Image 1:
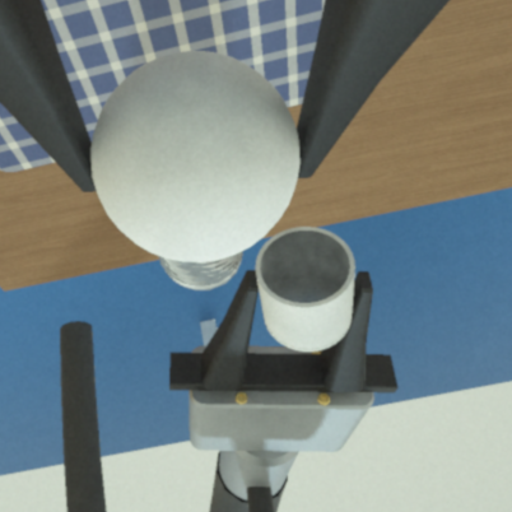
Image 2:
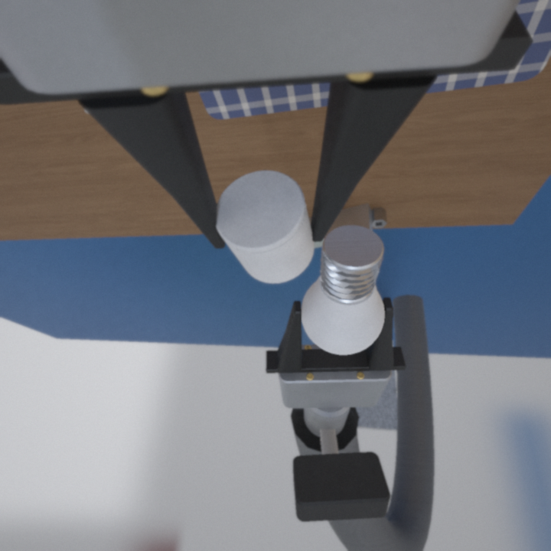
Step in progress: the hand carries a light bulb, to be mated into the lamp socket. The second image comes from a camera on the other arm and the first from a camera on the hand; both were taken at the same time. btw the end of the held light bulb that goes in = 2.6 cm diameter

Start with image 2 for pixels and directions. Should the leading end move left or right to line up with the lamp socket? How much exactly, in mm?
left, 30.5 mm
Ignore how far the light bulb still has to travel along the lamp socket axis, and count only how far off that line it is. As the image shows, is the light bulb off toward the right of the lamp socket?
Yes
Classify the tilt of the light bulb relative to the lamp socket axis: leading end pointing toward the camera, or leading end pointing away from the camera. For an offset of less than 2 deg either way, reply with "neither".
away
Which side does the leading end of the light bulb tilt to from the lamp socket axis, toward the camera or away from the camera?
away
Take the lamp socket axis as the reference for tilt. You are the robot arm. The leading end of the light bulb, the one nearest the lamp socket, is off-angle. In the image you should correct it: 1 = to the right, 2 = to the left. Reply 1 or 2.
2
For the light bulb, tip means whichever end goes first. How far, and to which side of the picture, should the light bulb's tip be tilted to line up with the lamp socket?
10° to the left
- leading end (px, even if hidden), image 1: (200, 251)
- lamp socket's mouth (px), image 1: (304, 265)
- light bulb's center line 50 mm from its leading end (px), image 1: (195, 168)
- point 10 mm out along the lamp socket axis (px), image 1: (303, 245)
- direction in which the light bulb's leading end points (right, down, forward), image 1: [0.04, 0.38, 0.93]
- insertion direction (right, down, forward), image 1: [0.19, 0.59, 0.78]
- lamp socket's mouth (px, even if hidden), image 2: (276, 248)
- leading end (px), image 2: (353, 245)
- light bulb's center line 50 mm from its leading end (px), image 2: (342, 309)
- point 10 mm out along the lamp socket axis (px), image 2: (281, 258)
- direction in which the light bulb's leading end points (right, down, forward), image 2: [-0.08, -0.61, -0.79]
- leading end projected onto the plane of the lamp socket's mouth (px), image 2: (353, 232)
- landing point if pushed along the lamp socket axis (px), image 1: (206, 270)
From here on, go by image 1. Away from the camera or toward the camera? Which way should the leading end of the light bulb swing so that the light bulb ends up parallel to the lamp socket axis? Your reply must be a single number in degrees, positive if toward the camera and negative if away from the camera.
16
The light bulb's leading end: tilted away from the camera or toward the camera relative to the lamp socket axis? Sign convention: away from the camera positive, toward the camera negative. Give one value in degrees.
16
